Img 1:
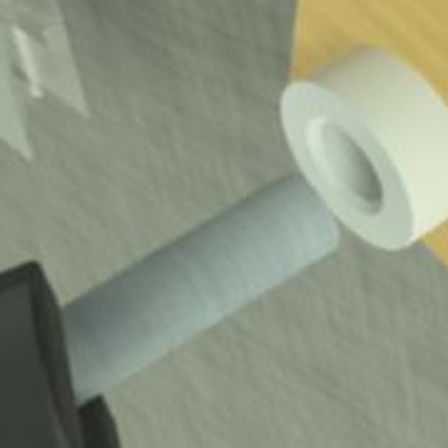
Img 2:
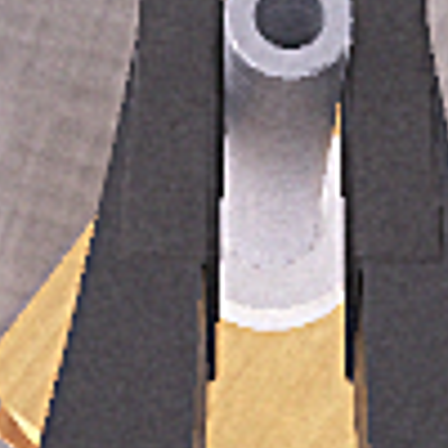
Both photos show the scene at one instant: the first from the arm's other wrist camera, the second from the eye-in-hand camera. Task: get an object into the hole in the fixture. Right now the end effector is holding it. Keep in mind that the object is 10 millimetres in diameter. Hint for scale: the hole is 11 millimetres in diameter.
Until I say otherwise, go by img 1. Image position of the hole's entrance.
(344, 166)
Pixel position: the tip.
(309, 210)
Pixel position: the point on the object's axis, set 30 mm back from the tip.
(86, 345)
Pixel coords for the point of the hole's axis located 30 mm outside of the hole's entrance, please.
(133, 302)
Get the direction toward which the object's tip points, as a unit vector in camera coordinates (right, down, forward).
[0.85, -0.46, 0.26]
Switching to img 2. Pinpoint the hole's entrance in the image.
(270, 209)
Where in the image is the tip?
(269, 220)
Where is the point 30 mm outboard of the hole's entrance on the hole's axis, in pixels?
(269, 115)
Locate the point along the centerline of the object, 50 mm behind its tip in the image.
(287, 34)
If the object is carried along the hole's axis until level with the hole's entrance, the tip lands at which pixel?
(269, 241)
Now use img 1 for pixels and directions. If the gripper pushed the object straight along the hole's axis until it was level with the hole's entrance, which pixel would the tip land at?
(363, 175)
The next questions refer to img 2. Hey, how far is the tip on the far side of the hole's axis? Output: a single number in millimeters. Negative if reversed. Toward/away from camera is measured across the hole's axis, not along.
-4
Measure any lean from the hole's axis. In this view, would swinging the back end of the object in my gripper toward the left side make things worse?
No
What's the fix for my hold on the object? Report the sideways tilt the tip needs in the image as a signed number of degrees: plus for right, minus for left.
2°
